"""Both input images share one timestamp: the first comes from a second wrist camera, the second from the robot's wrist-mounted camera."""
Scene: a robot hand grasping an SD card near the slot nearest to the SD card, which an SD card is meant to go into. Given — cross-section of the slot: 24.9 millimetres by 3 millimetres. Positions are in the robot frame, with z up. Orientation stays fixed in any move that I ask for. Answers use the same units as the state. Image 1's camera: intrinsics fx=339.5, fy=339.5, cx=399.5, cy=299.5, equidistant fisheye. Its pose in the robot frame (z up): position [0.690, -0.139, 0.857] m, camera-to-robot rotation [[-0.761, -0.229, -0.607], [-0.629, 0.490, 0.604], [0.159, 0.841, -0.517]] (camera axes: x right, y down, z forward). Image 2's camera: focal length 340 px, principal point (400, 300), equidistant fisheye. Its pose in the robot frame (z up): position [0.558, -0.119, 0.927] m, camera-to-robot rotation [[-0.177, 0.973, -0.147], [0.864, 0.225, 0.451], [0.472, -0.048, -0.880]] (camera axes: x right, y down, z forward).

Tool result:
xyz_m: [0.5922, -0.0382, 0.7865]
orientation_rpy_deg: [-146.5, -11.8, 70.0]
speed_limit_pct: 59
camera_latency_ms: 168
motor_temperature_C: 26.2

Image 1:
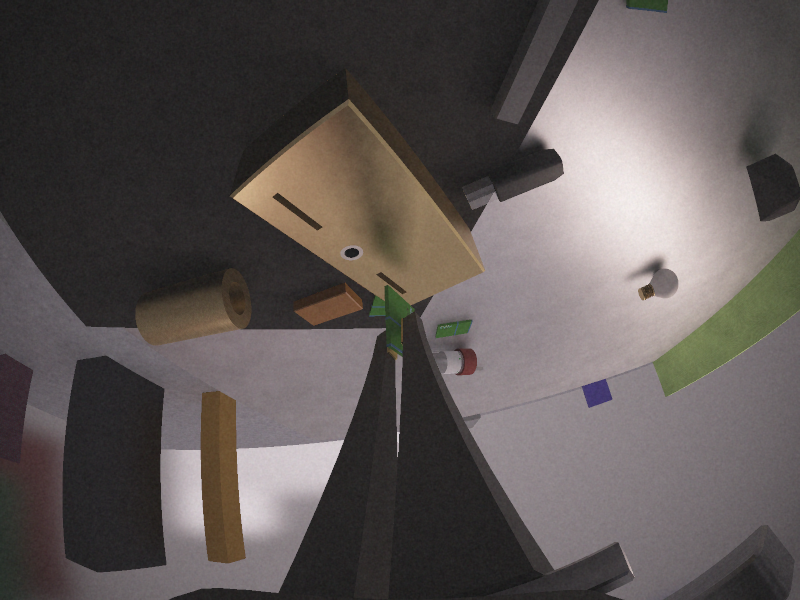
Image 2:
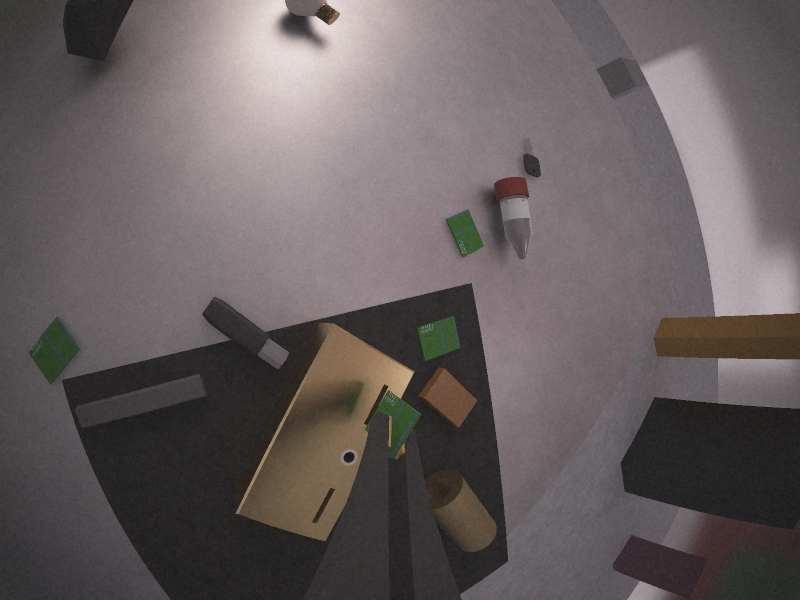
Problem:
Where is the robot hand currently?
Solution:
[0.5922, -0.0382, 0.7865]
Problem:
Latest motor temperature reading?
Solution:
26.2 C
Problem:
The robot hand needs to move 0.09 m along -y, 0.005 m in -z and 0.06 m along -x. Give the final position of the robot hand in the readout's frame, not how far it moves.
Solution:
[0.5322, -0.1282, 0.7815]
